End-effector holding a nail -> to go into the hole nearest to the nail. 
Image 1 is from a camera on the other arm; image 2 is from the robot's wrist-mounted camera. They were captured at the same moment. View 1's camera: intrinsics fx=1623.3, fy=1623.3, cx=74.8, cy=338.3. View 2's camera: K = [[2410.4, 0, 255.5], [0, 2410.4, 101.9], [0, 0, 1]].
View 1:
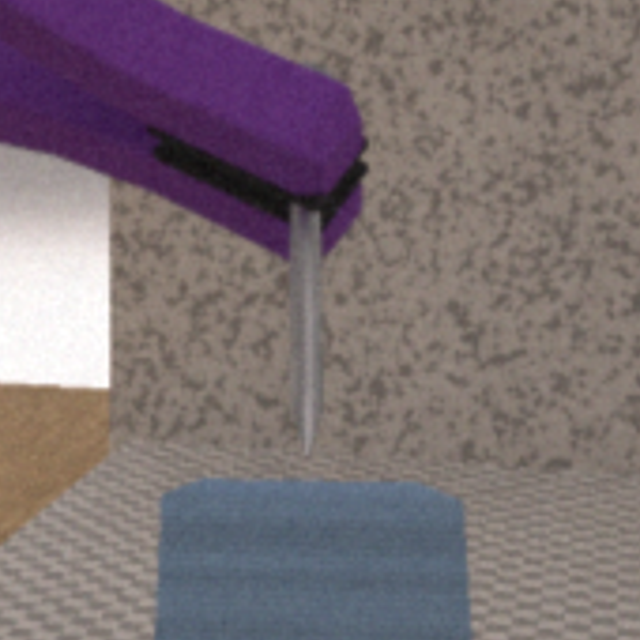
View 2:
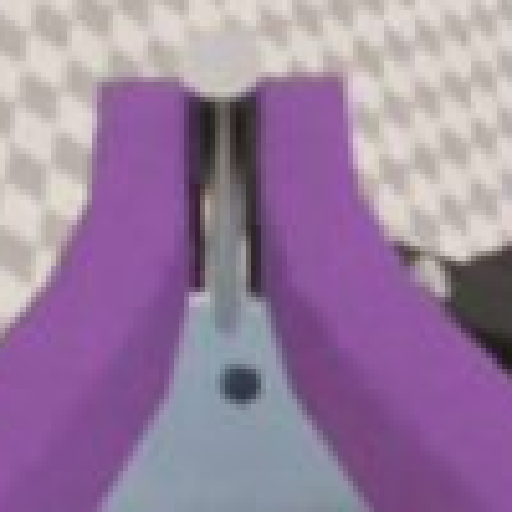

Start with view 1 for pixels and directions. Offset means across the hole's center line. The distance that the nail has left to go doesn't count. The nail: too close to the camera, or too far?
Too far

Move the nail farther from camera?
No
